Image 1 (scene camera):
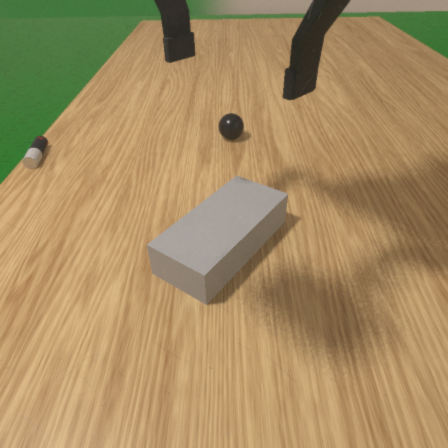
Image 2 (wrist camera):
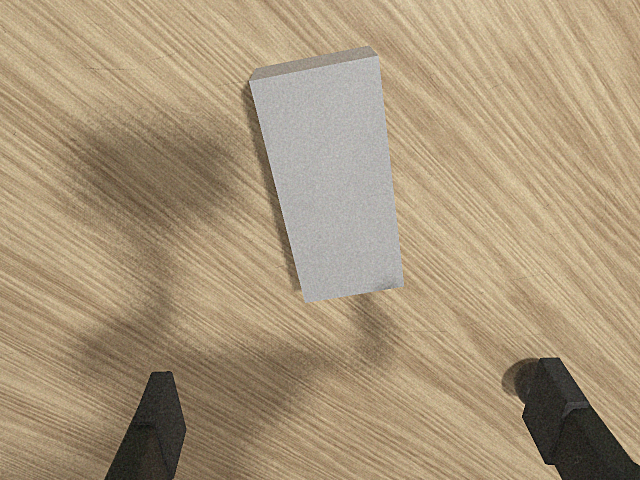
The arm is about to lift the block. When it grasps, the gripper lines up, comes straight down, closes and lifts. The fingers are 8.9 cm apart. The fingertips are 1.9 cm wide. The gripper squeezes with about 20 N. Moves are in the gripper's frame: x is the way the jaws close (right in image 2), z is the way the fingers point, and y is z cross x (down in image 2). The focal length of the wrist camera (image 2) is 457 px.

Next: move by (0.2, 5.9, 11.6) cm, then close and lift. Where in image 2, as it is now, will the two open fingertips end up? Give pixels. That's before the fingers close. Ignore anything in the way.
(252, 302) and (417, 296)

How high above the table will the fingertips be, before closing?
1.2 cm

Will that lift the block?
No.

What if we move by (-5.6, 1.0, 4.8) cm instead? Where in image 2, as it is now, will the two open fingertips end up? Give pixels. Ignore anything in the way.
(58, 317) and (310, 308)

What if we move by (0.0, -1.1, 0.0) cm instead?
(172, 367) and (538, 354)

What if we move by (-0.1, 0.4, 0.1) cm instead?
(178, 409) and (518, 397)

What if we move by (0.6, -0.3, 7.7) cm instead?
(238, 238) and (461, 231)

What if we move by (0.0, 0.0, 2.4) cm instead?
(198, 337) and (495, 327)
